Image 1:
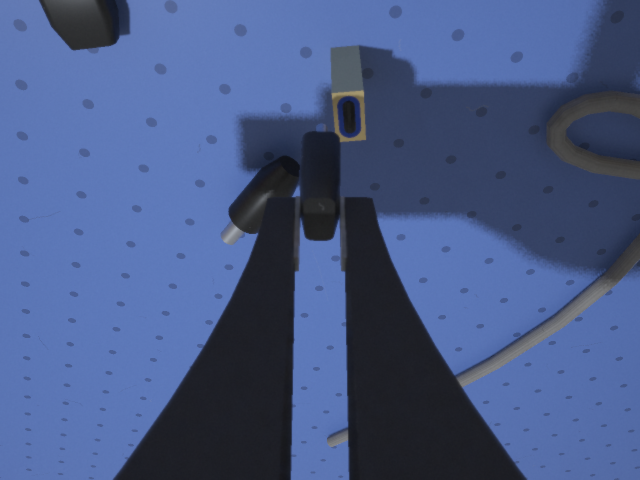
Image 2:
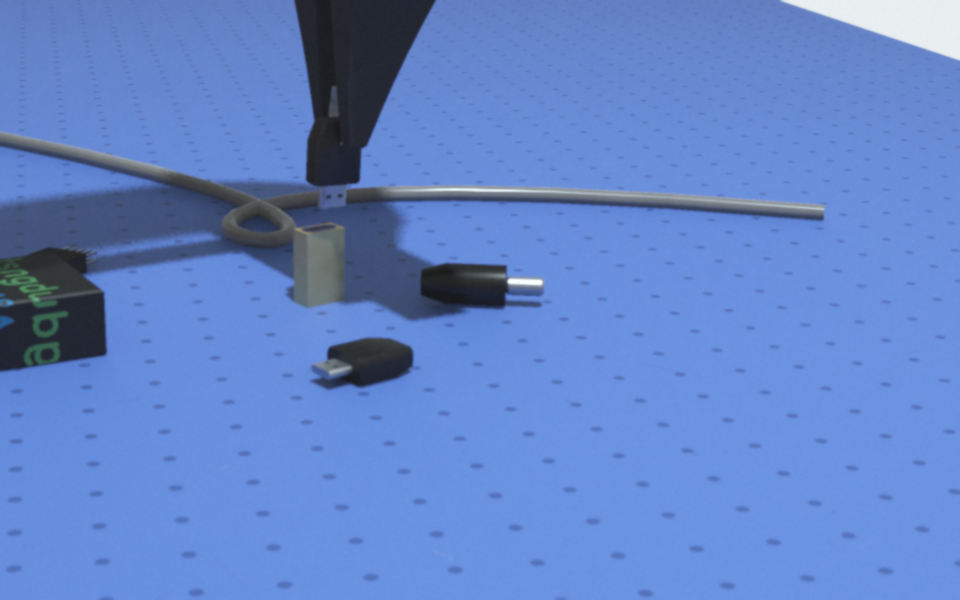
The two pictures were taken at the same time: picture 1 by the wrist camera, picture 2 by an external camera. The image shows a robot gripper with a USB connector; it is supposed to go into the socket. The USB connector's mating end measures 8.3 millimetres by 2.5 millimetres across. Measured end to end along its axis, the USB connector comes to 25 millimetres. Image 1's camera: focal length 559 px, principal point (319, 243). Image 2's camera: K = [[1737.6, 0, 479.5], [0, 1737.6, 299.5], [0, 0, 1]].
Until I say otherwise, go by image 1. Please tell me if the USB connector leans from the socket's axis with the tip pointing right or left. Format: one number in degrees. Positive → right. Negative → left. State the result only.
+1.2

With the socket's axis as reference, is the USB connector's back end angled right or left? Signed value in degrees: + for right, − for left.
-1.2

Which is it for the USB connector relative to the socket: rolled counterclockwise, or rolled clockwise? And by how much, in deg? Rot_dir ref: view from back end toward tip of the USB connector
clockwise, 5.5 deg

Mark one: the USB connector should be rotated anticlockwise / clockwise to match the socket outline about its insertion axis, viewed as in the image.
anticlockwise

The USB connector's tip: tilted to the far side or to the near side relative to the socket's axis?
near side

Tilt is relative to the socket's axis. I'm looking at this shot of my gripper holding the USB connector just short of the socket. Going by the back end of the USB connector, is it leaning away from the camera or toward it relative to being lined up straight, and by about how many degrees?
Away from the camera, 2.1°

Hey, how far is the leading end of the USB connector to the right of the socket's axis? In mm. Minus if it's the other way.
-6.3

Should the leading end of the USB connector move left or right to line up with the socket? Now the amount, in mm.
right, 6.3 mm

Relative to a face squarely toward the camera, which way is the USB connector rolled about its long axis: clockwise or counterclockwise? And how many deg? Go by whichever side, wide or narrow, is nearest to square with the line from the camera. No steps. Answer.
counterclockwise, 1.3 deg
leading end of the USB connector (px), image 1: (321, 139)
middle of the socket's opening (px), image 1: (349, 117)
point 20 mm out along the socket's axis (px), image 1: (353, 171)
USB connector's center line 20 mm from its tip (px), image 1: (319, 201)
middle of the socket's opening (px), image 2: (319, 228)
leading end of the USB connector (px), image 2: (331, 206)
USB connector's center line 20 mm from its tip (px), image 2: (334, 136)
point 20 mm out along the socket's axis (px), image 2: (318, 159)
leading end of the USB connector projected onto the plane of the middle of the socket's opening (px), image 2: (331, 233)
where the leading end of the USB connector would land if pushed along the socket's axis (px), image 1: (321, 119)
